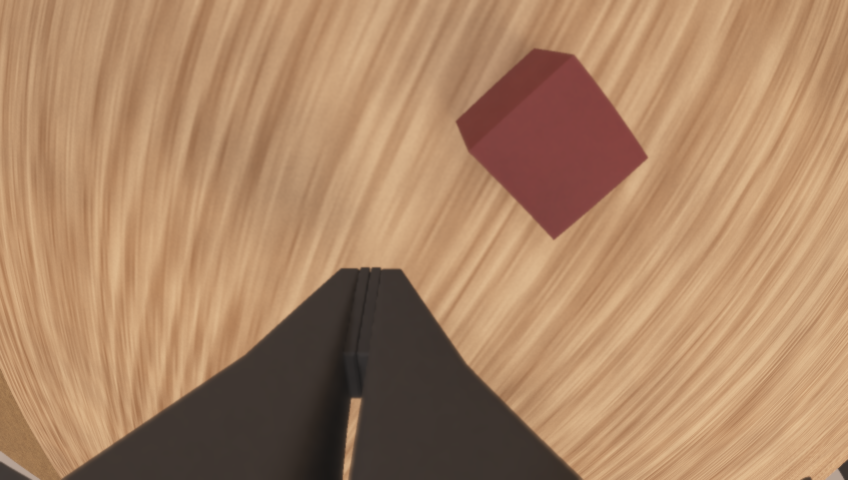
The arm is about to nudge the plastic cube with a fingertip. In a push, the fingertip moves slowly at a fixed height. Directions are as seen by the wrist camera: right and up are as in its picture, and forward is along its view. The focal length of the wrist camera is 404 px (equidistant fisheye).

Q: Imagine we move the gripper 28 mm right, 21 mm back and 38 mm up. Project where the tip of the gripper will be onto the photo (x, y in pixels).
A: (506, 99)

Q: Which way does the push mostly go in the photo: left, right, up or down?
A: up

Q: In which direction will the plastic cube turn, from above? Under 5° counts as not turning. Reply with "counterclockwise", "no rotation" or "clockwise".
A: clockwise

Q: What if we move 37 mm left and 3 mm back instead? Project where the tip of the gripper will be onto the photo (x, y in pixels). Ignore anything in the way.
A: (222, 286)

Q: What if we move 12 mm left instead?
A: (324, 288)

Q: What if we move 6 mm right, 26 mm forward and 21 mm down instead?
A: (404, 348)
